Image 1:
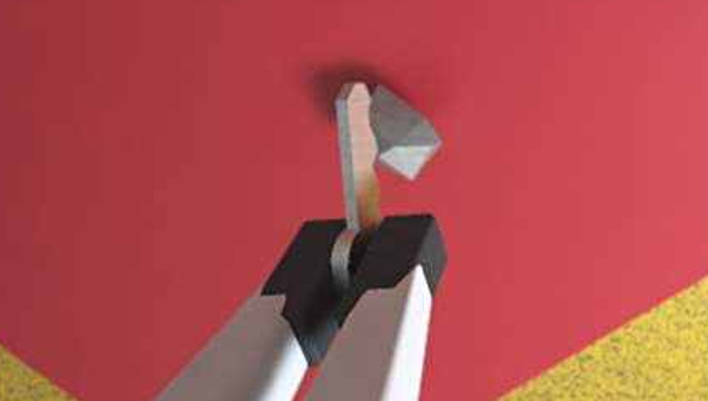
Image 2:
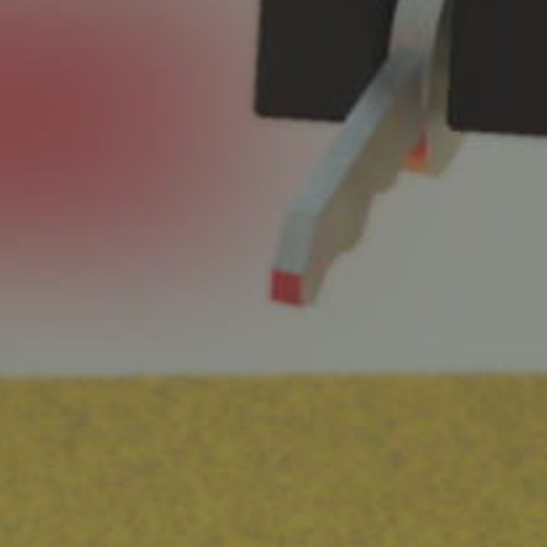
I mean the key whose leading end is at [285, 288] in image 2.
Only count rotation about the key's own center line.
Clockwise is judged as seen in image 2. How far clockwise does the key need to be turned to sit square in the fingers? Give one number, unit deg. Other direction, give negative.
-9
